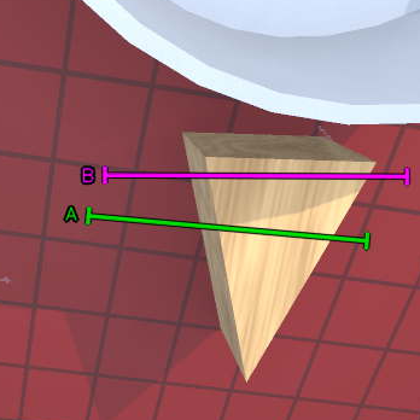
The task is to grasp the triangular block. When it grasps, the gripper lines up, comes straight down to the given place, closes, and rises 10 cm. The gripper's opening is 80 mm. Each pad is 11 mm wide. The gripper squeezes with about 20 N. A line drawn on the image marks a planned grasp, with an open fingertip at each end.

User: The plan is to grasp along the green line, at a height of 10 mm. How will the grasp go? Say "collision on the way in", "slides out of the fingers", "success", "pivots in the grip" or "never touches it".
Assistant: success
